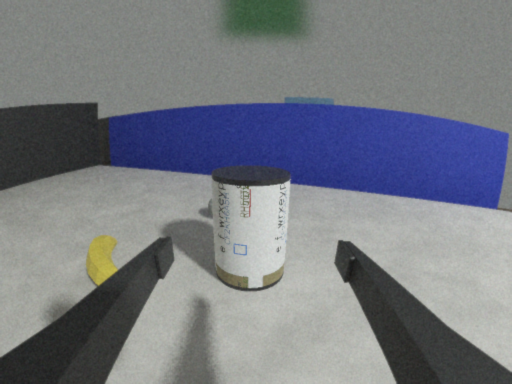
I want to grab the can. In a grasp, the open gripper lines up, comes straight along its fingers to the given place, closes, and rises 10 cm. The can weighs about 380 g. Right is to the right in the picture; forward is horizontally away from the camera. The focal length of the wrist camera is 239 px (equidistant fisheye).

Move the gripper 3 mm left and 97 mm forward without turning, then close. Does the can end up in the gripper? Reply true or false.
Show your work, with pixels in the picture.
Open fingertips: (207, 190) and (296, 192)
Their height above the table: 100 mm
Way in: clear.
The fingers overlap it by 3 mm from their tips.
They meet a corner or a slope.
That's too steep for friction to hold.
Answer: false

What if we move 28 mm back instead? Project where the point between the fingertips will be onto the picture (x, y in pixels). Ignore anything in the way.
(254, 294)

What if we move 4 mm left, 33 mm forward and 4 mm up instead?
(248, 216)

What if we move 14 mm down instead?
(254, 279)

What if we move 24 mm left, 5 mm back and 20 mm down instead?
(201, 293)
